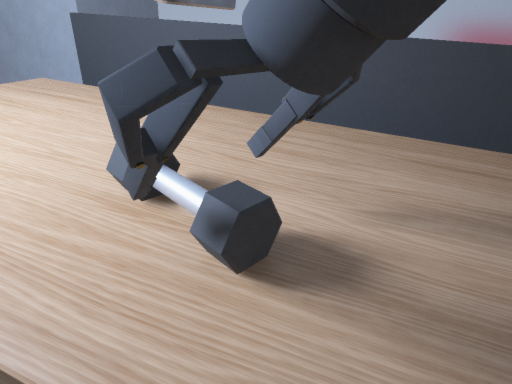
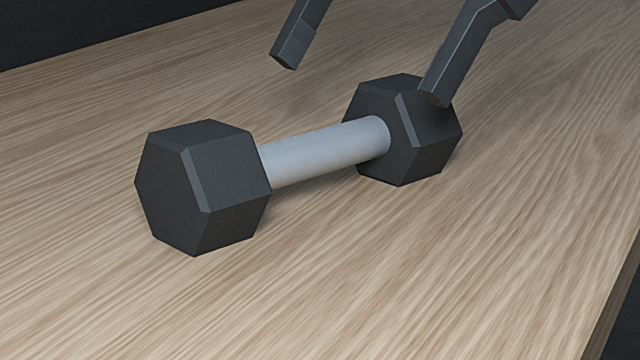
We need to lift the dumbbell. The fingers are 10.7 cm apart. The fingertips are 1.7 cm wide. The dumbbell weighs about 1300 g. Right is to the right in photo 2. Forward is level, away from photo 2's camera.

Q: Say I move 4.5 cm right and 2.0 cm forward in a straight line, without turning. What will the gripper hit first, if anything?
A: Nothing
